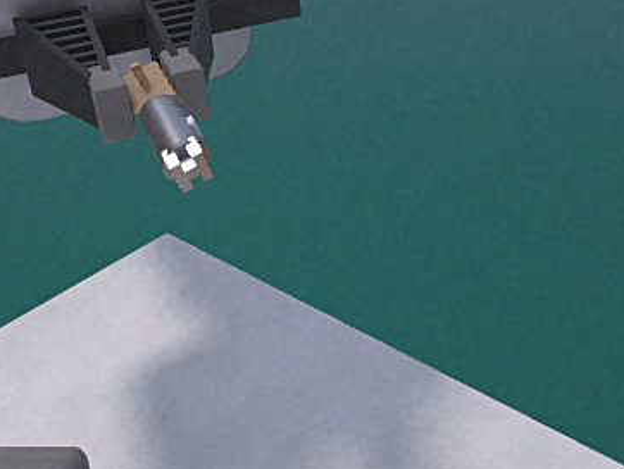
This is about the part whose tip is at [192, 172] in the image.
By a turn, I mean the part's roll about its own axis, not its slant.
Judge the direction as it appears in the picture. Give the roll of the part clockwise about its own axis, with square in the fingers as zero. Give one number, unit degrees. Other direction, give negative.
-15

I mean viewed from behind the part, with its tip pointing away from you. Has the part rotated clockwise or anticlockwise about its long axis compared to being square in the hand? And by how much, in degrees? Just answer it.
Clockwise, 15°
